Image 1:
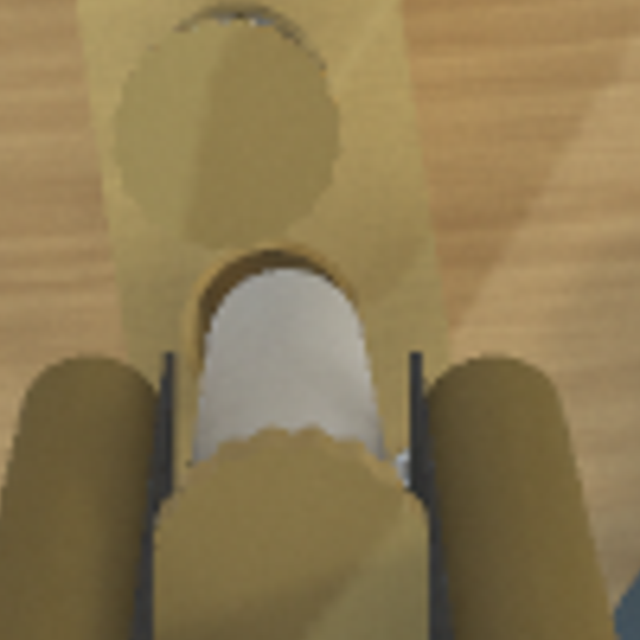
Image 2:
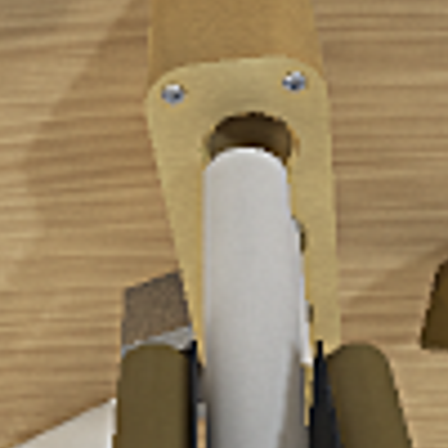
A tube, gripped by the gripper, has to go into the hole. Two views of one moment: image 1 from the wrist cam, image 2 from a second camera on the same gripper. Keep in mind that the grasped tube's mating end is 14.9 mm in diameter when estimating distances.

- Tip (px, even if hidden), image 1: (285, 345)
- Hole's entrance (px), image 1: (272, 331)
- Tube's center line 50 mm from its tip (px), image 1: (289, 489)
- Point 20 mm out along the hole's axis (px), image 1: (271, 374)
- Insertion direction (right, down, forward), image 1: [-0.02, 0.02, 1.00]
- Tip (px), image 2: (244, 176)
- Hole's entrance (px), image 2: (250, 150)
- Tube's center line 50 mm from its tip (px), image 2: (255, 407)
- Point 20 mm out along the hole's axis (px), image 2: (255, 228)
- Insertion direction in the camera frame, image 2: [0.00, -0.82, 0.58]
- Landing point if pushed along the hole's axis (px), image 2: (243, 150)
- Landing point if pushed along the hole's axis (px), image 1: (285, 331)
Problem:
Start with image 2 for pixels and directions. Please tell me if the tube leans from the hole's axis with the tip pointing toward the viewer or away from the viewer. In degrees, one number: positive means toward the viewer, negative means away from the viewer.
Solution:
-1
